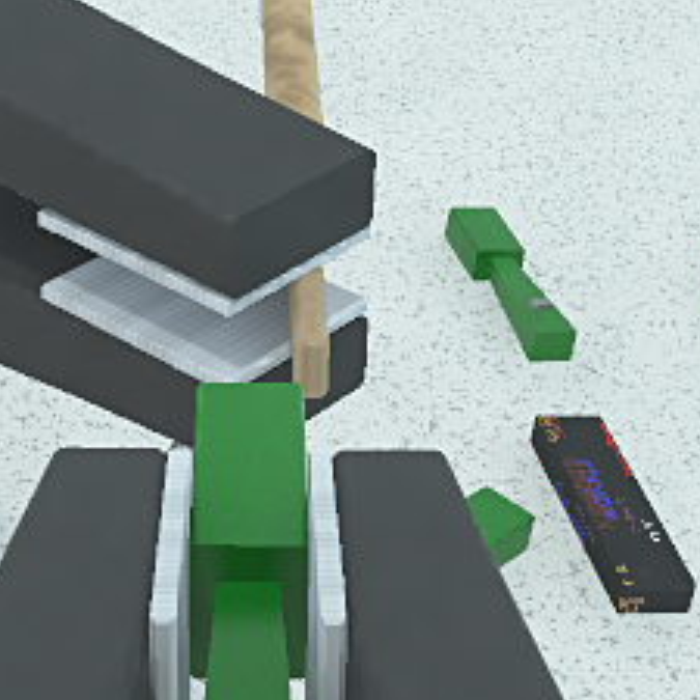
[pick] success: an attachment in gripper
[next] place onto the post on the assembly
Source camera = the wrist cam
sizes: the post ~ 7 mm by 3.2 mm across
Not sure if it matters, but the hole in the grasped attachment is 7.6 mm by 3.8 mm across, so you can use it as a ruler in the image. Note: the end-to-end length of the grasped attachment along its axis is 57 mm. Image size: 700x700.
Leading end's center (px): (249, 444)
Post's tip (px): (311, 371)
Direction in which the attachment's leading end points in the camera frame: [0.00, -0.47, 0.88]
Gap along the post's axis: 19 mm
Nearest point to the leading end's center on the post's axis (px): (320, 495)
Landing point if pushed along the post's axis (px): (247, 323)
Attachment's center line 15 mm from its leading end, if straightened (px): (251, 559)
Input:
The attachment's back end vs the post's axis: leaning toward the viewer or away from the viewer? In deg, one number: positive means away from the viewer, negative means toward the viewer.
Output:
0
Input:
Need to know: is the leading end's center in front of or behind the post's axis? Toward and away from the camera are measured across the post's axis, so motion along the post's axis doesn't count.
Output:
In front
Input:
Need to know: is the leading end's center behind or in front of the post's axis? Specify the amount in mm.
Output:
In front, 6 mm
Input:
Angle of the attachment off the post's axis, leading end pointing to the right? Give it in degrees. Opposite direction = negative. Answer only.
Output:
1
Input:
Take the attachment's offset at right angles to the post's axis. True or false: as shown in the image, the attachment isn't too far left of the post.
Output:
False
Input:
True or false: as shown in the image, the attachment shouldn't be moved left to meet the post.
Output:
True
